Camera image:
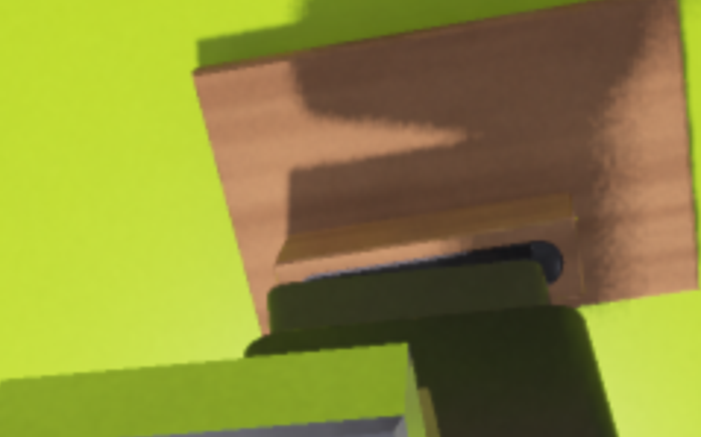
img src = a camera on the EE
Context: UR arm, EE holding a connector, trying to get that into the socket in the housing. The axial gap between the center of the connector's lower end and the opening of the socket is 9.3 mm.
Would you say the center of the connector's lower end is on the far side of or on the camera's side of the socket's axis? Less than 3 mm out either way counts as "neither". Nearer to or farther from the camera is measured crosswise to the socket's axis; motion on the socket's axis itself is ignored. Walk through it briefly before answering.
Leading end at (406, 285), socket at (429, 280)
Gap along the axis ≈ 9.3 mm
Pushed straight in, it lands at (411, 260)
Its miss has a component of 16.3 px towards the camera
Scale that way ≈ 7.17 px/mm
Offset = 16.3 / 7.17 = 2.3 mm
=> neither

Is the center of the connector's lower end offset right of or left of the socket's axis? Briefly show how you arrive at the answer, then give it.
Leading end at (406, 285), socket at (429, 280)
Gap along the axis ≈ 9.3 mm
Pushed straight in, it lands at (411, 260)
Its miss has a component of 21.1 px left
Scale that way ≈ 7.55 px/mm
Offset = 21.1 / 7.55 = 2.8 mm
=> left

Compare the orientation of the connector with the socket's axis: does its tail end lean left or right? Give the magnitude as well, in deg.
right, 14°

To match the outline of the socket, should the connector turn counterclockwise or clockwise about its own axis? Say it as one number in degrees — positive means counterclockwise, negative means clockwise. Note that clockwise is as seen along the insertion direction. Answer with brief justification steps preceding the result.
Across its leading end, its midline runs from (269, 298) to (540, 272)
Matched to the socket, that would run from (273, 313) to (539, 257)
So it's rolled about 9° clockwise
=> 9

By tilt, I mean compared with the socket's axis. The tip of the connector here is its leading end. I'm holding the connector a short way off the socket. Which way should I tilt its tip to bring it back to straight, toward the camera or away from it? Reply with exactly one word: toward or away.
away

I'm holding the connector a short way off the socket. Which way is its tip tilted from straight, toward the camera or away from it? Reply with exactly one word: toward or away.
toward

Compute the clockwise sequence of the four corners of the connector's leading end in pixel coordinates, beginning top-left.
(267, 282), (541, 257), (538, 287), (272, 313)

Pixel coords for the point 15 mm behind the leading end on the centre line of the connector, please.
(422, 375)

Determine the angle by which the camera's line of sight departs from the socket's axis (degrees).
20°

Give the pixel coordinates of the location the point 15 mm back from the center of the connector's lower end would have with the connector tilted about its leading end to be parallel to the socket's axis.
(398, 331)
